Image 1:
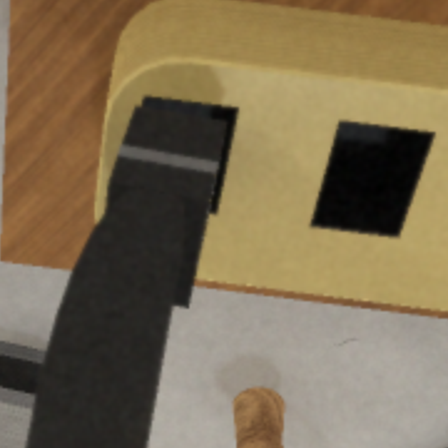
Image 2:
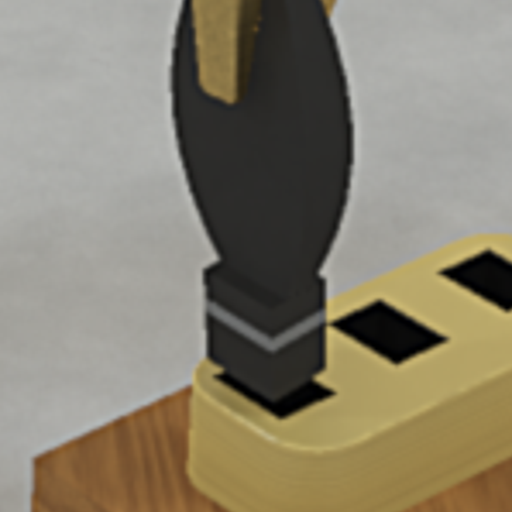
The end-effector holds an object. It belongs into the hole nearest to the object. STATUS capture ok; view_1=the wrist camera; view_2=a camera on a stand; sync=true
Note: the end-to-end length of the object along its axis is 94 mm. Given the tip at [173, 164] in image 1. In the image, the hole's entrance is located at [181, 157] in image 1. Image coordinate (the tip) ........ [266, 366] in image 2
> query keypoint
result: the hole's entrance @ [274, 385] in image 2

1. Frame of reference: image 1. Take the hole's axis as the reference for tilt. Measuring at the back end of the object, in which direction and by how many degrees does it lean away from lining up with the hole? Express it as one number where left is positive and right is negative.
+6°
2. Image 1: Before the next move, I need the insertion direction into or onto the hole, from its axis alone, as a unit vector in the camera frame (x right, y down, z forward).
[0.10, -0.69, 0.71]
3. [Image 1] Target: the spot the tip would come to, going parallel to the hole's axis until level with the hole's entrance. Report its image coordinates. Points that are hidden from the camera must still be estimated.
[174, 150]
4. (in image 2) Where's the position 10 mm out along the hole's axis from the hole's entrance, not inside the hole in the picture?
[277, 340]
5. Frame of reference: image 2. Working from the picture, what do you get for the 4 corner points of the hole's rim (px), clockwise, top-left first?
[213, 376], [267, 351], [335, 393], [280, 419]
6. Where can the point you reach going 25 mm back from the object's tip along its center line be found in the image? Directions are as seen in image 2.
[263, 259]
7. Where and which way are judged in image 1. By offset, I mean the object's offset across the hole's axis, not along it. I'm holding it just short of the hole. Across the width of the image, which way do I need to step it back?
To the right.
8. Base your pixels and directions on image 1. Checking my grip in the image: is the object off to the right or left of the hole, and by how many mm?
Left, 1.2 mm
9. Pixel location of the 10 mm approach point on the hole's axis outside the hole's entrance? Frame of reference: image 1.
[179, 193]
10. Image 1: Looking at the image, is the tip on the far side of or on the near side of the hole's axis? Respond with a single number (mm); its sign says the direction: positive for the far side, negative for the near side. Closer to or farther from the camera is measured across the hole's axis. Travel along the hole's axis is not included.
-1.2
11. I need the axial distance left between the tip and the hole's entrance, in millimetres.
4.3
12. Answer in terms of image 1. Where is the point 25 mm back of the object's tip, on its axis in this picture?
[145, 261]
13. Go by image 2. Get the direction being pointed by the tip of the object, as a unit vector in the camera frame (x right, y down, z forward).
[0.17, 0.76, 0.63]
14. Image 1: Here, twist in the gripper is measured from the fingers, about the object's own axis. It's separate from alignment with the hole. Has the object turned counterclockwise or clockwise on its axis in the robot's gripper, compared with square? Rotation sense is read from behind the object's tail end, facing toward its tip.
clockwise
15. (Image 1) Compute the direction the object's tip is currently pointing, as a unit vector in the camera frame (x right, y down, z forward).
[0.21, -0.68, 0.70]
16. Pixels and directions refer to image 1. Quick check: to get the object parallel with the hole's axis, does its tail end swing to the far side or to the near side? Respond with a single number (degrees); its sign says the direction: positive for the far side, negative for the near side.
0
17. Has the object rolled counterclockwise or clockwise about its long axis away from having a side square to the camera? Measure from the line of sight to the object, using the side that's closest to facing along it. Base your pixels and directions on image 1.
counterclockwise
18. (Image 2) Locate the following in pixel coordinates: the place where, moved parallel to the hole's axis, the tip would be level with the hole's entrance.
[265, 384]
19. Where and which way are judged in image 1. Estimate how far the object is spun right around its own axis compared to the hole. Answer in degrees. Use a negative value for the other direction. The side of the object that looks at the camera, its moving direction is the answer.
0
